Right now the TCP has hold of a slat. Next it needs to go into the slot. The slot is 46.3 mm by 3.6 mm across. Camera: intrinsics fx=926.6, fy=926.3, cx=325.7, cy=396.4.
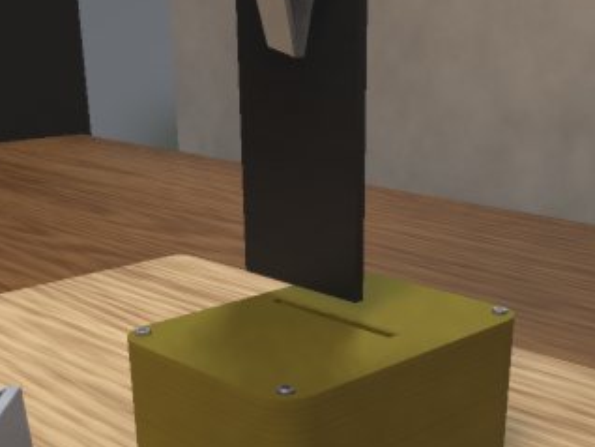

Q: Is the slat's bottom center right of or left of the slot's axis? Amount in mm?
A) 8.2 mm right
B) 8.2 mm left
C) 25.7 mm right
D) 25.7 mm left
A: B

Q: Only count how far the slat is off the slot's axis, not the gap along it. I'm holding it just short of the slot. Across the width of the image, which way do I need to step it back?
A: To the right.

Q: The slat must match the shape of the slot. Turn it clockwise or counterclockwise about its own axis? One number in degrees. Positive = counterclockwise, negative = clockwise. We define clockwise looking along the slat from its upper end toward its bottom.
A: 0

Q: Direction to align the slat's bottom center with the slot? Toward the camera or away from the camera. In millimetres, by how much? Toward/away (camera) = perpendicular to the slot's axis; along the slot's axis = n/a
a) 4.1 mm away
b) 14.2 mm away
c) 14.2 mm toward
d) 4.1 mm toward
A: c

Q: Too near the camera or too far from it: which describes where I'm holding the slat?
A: Too far from it.
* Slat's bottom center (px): [301, 285]
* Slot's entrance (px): [330, 315]
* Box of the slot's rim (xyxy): [270, 296, 398, 336]
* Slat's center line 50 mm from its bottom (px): [299, 104]
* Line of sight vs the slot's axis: 72°
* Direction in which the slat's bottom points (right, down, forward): [0.00, 0.92, 0.39]
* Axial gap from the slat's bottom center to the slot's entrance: 4.5 mm
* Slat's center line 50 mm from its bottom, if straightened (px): [299, 104]
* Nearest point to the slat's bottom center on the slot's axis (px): [330, 299]
